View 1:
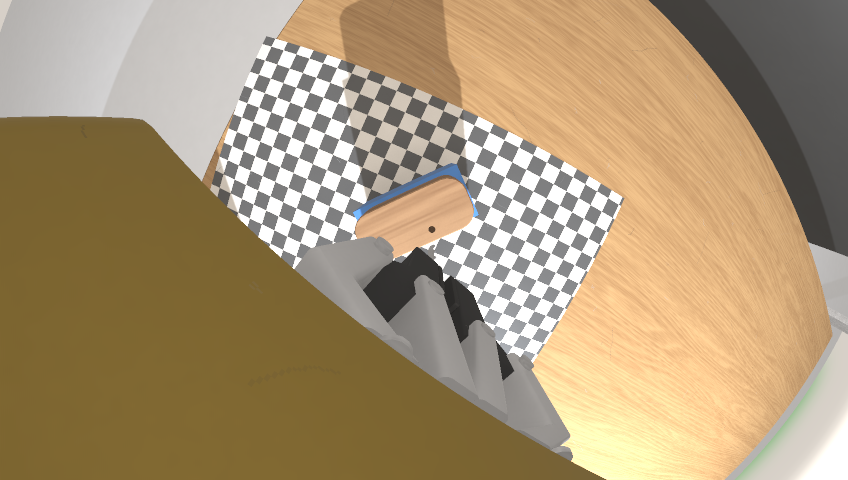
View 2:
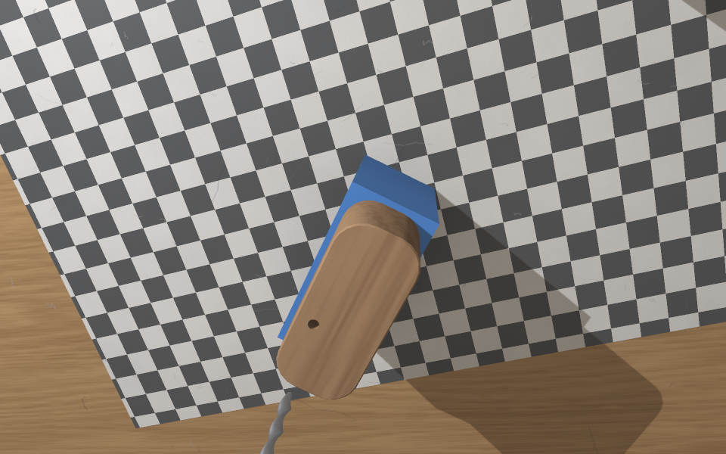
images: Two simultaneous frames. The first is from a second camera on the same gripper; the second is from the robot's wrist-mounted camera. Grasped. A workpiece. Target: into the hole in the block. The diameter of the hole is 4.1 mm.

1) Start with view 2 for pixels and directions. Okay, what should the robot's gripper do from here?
It's lined up and straight, so push it straight in.
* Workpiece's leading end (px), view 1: (431,247)
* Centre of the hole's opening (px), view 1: (431,229)
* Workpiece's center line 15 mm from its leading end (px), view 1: (432,256)
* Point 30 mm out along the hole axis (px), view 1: (432,242)
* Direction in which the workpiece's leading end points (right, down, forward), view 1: [0.00, -0.23, 0.97]
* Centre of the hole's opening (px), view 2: (313,324)
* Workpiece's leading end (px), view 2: (288,396)
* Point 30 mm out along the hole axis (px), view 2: (294,374)
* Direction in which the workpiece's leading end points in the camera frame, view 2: [0.10, -0.32, 0.94]
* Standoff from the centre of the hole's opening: 40.4 mm
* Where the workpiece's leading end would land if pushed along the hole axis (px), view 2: (315,324)
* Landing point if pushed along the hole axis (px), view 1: (431,228)
